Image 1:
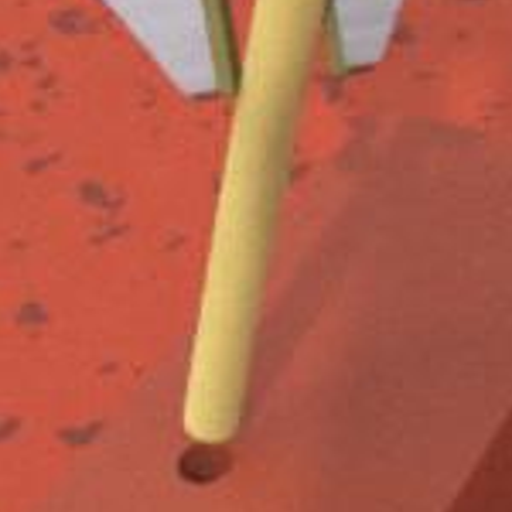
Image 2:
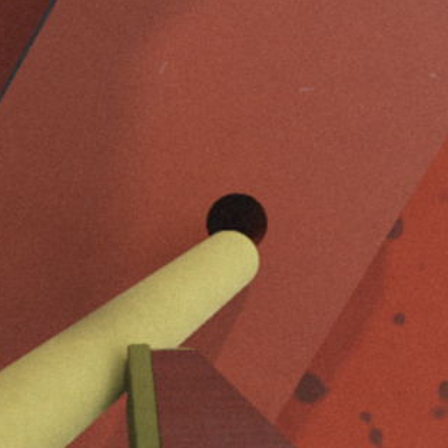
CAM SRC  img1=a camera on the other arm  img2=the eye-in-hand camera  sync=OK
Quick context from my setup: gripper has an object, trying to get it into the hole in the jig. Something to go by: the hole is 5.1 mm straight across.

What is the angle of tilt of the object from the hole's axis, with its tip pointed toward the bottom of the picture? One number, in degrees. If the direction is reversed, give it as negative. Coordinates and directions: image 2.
-1
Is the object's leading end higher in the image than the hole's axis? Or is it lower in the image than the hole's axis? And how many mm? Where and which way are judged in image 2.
Lower, 2.7 mm
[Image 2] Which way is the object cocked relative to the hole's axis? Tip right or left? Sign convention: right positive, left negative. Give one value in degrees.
+19
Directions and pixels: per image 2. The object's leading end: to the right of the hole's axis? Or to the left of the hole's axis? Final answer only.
Left
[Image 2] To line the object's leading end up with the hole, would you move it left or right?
Right
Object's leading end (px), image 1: [210, 422]
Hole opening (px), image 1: [205, 461]
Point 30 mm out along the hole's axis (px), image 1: [121, 190]
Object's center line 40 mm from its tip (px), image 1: [284, 30]
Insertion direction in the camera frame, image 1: [0.09, 0.70, 0.71]
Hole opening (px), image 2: [236, 223]
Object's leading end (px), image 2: [229, 259]
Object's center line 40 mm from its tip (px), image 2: [47, 398]
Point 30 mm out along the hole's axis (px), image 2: [295, 297]
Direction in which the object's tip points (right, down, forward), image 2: [0.38, -0.08, 0.92]
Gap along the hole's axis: 2.0 mm
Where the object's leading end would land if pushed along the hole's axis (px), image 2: [226, 255]
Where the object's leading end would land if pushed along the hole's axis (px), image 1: [215, 438]
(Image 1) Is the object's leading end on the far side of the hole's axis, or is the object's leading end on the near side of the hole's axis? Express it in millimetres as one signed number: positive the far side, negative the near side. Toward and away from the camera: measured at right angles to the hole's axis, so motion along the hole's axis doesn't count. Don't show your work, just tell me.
+2.4
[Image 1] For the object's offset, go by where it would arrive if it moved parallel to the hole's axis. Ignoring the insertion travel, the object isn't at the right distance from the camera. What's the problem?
It's too far from the camera.
